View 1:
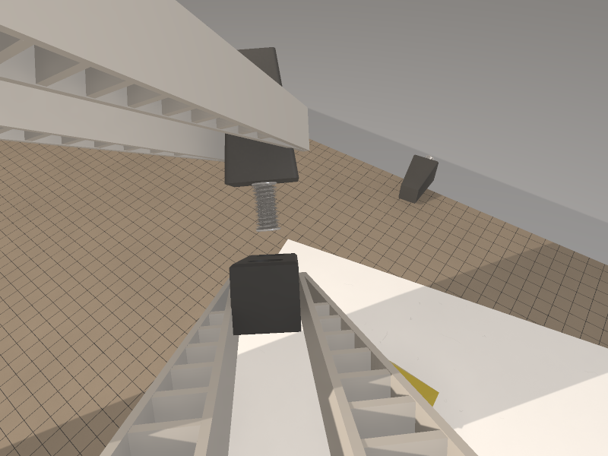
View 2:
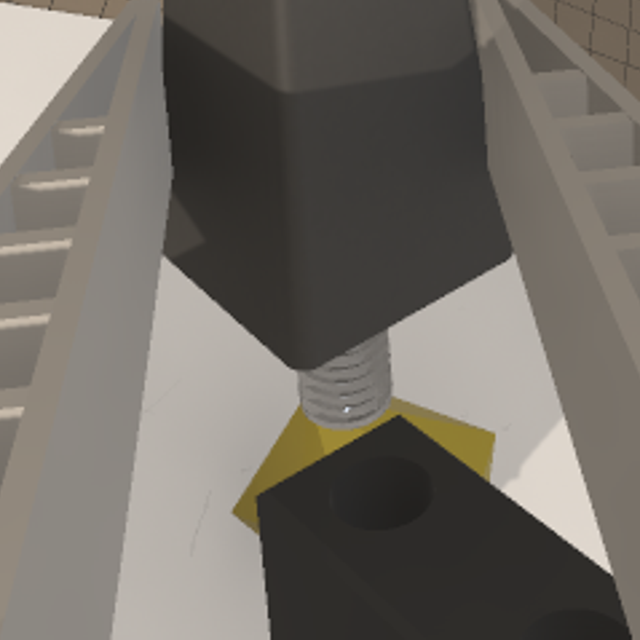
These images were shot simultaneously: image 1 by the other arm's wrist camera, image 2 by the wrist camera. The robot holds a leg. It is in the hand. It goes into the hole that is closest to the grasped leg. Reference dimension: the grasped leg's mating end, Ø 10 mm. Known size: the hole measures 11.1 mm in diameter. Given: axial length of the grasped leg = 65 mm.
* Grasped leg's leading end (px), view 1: (268, 230)
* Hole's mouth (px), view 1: (270, 255)
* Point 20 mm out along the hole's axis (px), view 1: (268, 202)
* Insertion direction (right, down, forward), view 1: [0.05, 1.00, -0.01]
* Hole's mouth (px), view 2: (381, 492)
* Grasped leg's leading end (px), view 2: (346, 398)
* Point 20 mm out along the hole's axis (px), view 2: (368, 323)
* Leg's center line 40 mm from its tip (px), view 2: (318, 56)
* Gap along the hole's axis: 10 mm
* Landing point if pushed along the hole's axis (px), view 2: (353, 476)
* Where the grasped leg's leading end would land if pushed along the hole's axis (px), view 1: (269, 254)
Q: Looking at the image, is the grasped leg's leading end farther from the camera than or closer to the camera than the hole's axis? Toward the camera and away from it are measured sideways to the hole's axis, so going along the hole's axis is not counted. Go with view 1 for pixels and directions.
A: Farther
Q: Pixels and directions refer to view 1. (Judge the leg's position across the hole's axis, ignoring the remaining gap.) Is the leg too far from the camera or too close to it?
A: Too far from the camera, by 4 mm.
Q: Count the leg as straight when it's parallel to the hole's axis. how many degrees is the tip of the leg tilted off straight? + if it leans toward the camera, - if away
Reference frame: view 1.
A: -4°
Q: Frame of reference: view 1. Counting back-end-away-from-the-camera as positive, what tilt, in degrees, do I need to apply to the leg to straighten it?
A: 4 degrees
